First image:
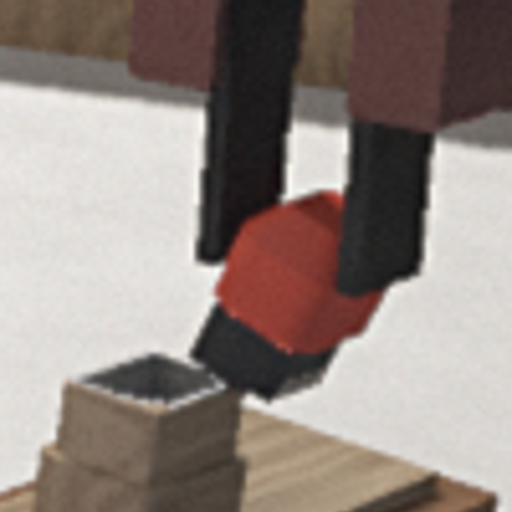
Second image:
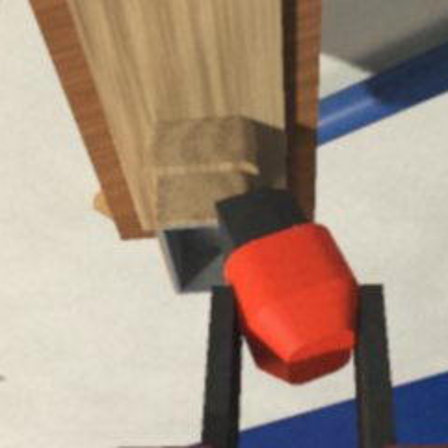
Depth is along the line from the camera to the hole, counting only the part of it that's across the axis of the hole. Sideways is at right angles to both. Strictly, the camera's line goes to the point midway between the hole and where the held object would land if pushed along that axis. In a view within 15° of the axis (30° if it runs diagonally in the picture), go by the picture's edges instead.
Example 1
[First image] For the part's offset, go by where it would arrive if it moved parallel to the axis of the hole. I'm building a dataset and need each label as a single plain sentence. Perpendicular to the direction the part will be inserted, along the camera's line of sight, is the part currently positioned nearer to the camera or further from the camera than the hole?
It is positioned further from the camera.
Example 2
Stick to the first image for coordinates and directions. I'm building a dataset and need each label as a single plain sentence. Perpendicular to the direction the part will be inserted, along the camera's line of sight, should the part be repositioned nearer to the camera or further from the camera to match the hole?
It should be repositioned nearer to the camera.
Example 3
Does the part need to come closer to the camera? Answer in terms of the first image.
Yes.
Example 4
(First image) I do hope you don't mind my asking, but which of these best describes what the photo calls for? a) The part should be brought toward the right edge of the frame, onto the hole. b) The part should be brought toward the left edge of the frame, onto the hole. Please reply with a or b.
b
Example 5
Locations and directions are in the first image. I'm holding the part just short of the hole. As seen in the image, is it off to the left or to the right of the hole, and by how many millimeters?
To the right, 13.9 mm
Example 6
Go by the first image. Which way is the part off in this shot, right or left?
It's off to the right.
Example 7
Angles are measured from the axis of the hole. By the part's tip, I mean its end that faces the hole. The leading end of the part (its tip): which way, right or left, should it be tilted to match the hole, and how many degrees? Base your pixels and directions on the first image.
Right, 15°
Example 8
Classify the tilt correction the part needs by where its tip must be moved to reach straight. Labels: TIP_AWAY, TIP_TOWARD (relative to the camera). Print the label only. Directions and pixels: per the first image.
TIP_TOWARD
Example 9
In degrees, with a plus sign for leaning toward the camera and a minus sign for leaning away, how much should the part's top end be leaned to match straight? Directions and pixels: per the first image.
-9°
